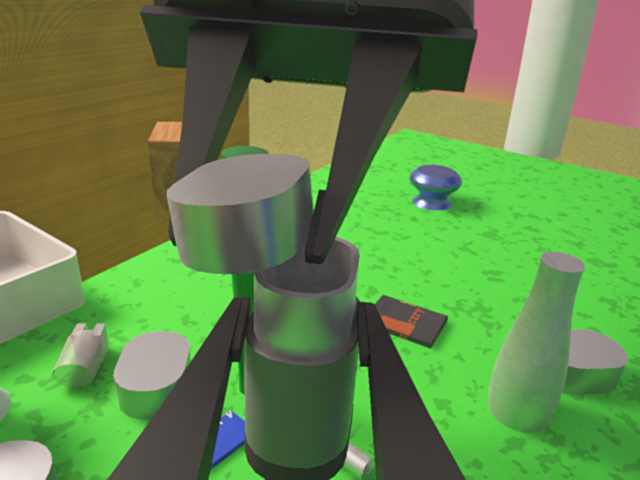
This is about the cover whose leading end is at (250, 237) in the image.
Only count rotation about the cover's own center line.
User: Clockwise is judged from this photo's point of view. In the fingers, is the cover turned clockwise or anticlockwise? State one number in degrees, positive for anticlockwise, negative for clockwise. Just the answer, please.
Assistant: -4
